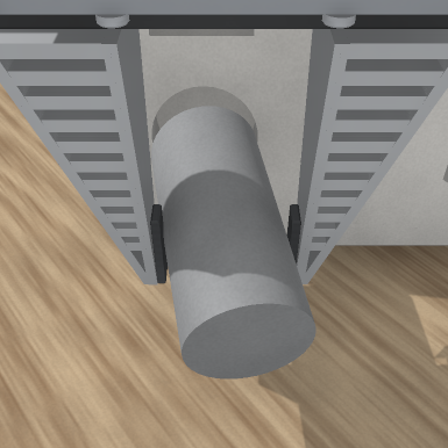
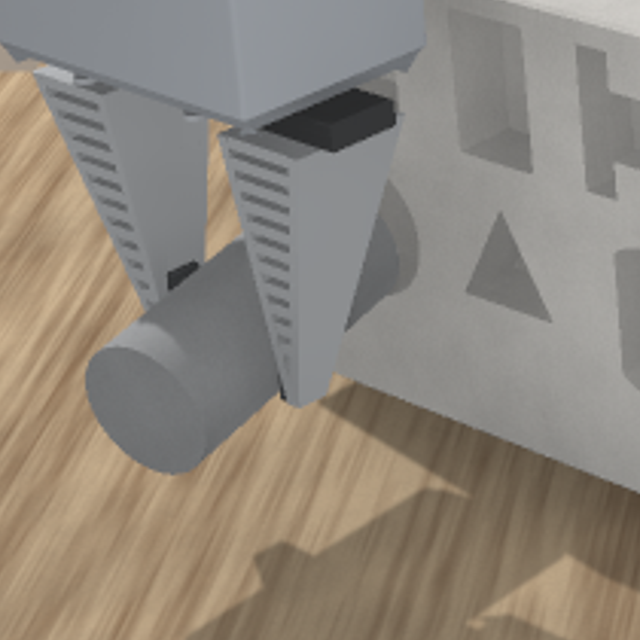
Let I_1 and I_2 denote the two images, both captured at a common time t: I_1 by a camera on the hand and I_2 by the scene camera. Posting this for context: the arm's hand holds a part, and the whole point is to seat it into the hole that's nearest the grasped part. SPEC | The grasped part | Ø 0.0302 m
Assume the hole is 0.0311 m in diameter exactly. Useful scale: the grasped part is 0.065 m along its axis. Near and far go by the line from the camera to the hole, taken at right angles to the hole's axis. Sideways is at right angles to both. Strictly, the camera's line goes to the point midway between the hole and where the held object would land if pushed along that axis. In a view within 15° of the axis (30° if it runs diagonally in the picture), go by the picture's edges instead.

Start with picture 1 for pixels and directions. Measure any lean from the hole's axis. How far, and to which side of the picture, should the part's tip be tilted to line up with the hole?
10° to the right
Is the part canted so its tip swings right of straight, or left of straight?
Left
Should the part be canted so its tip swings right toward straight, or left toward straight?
Right
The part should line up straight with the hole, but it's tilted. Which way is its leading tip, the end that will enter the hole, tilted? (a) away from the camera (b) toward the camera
b
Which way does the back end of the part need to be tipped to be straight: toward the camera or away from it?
The back end needs to be tipped toward the camera.
